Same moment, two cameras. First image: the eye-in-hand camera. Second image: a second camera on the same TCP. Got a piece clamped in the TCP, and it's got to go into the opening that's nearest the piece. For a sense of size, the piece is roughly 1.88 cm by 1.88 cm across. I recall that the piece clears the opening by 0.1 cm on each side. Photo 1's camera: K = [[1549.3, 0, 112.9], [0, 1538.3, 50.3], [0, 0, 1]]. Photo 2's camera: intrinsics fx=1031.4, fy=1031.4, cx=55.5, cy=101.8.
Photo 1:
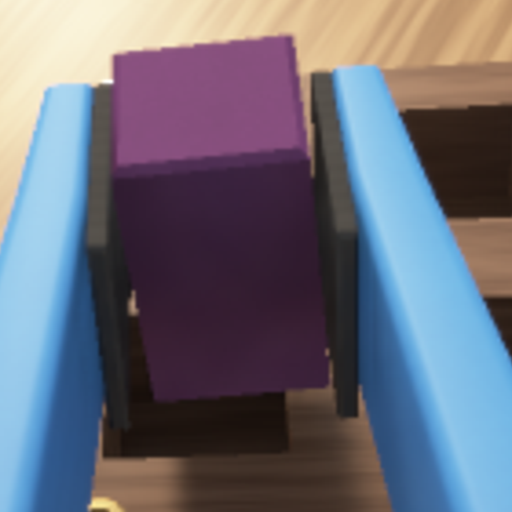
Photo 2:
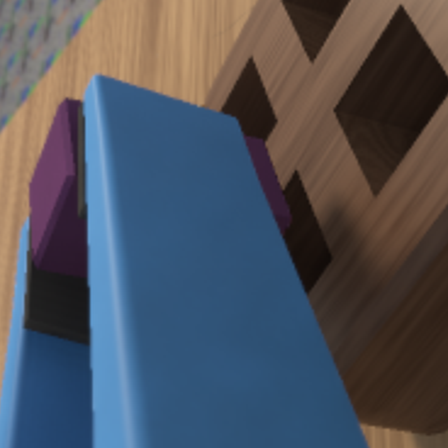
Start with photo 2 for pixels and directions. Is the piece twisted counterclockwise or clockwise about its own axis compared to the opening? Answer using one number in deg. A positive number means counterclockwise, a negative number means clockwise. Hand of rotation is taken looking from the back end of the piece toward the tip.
1

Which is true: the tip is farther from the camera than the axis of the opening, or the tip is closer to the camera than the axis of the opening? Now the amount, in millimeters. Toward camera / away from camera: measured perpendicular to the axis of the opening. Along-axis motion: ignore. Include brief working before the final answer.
Photo 2: tip at (257, 222), opening at (283, 256)
Photo 1: tip at (238, 332), opening at (194, 380)
Let g be the gap along the axis, d the offset away from photo 2's camera, and s the offset downward in photo 2
s ≈ -4.5 mm
In photo 2 it looks 5.0 mm out along the axis: 0.88 g + 0.48 d + 0.01 s = 5.0
In photo 1 it looks 5.5 mm across the axis (right is positive): -0.58 d - 0.81 s = 5.5
Solving: g = 7.5 mm, d = -3.2 mm
Final answer: Closer, 3.2 mm

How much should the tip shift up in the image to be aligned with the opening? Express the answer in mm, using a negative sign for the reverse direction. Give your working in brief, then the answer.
Tip at (257, 222), opening at (283, 256)
Gap along the axis ≈ 7.4 mm
Pushed straight in, it lands at (298, 230)
Its miss has a component of 28.1 px up in the image
Scale that way ≈ 6.2 px/mm
Offset = 28.1 / 6.2 = 4.5 mm
Final answer: -4.5

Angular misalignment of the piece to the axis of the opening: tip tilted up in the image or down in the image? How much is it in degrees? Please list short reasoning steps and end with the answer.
Tip at (257, 222)
30 mm back along its center line: (77, 187)
If it were straight, that would be at (81, 183)
The difference has a component of 4.1 px down in the image
At about 6.6 px/mm, that's 4.1 / 6.6 = 0.6 mm
Its back end leans asin(0.6 / 30) = 1° that way, so its tip points up in the image
Final answer: Up, 1°

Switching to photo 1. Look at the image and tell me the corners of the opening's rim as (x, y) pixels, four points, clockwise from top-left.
(106, 314), (280, 306), (291, 452), (101, 460)

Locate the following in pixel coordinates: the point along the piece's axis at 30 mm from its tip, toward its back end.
(210, 135)

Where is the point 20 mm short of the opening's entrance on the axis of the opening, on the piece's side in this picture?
(181, 263)

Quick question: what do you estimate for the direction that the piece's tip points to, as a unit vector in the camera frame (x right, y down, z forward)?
[0.14, 0.77, 0.62]

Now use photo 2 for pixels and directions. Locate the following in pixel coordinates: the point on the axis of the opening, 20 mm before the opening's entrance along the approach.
(172, 233)

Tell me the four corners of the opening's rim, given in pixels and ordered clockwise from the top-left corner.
(296, 168), (332, 259), (270, 347), (242, 254)

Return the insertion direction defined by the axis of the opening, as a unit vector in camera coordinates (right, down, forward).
[0.94, 0.22, 0.26]

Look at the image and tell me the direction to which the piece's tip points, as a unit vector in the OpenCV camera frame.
[0.95, 0.20, 0.22]

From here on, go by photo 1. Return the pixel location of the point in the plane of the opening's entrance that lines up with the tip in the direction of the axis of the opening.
(241, 374)

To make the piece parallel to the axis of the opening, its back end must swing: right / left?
Right
